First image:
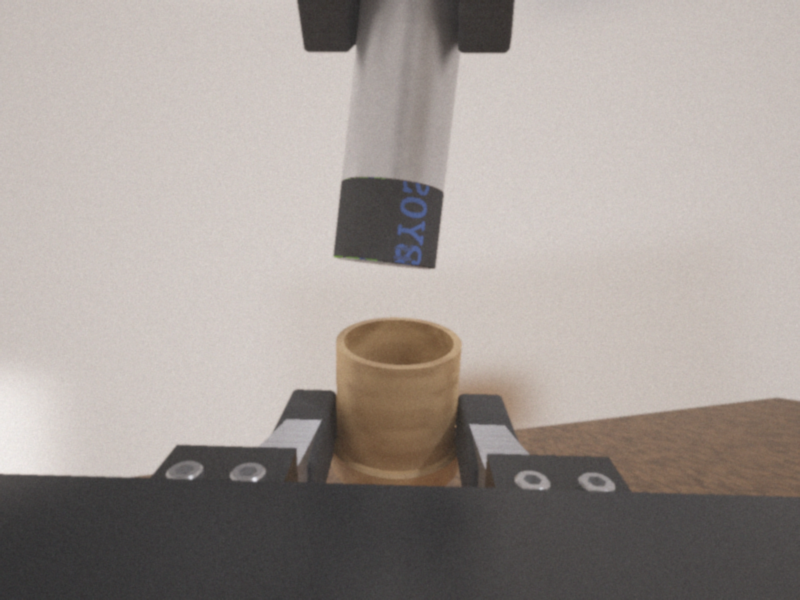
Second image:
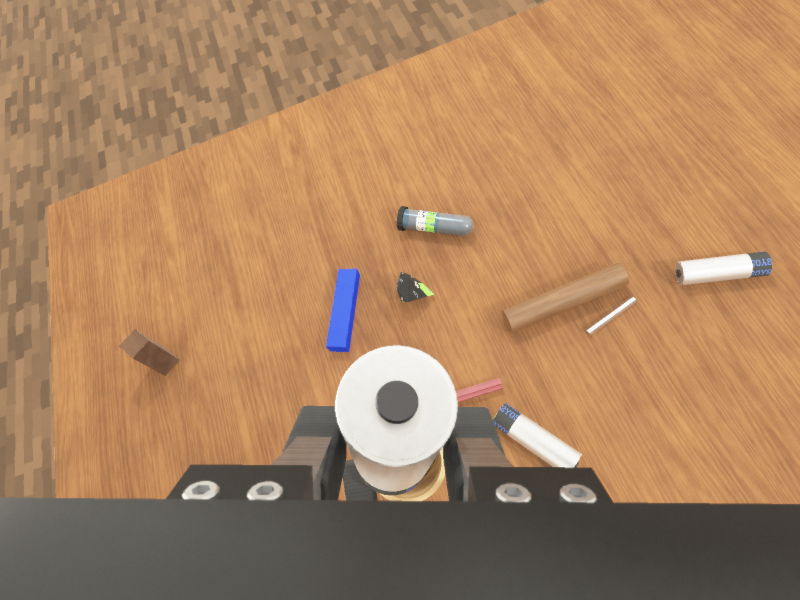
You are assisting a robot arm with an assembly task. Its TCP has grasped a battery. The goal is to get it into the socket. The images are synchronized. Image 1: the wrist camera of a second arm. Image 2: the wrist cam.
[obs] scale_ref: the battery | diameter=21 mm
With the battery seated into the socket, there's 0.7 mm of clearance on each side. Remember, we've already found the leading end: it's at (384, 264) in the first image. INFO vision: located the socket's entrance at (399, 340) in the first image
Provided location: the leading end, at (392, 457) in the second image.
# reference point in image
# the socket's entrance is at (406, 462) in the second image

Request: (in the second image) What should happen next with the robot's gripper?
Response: Swing the battery's back end 18° toward the bottom of the picture, pivoting on its leading end. Move the battery 4.4 mm to the right and 4.3 mm toward the bottom of the picture. Then slide it straight in.
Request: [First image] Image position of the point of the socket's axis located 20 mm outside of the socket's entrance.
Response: (402, 244)
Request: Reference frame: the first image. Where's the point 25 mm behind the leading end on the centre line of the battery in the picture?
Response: (398, 141)
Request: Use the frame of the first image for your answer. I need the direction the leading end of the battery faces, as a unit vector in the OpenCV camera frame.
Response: [-0.11, 0.99, 0.04]
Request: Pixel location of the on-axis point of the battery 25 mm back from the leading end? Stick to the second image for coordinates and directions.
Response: (393, 443)
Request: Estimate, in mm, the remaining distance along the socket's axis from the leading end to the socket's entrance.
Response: 14.6 mm
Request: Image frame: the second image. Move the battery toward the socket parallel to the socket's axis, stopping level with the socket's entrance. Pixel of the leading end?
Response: (392, 448)
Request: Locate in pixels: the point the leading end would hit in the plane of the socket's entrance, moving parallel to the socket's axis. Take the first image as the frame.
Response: (382, 330)
